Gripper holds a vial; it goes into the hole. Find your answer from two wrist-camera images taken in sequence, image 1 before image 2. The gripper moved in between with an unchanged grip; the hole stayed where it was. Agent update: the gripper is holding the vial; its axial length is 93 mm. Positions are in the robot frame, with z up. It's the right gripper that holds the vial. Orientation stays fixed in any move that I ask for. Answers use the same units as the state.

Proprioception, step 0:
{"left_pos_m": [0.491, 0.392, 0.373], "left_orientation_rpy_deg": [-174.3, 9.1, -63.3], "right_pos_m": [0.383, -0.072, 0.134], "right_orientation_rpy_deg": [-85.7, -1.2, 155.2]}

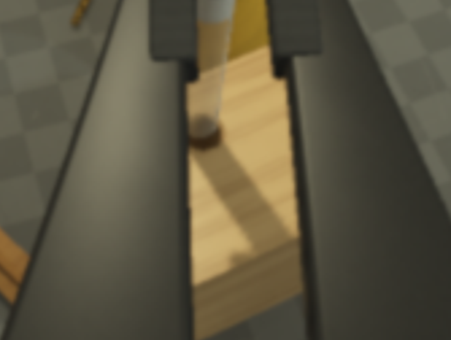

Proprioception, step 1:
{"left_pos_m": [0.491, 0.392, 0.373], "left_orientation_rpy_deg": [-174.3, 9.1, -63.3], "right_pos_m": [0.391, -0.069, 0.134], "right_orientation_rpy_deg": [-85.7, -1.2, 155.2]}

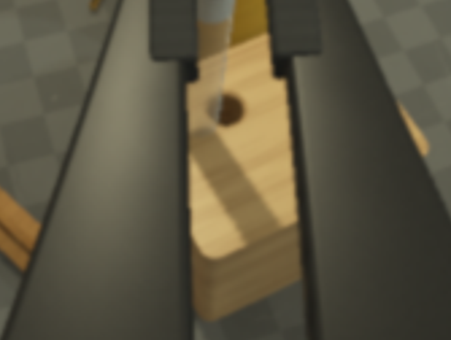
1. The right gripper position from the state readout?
[0.391, -0.069, 0.134]
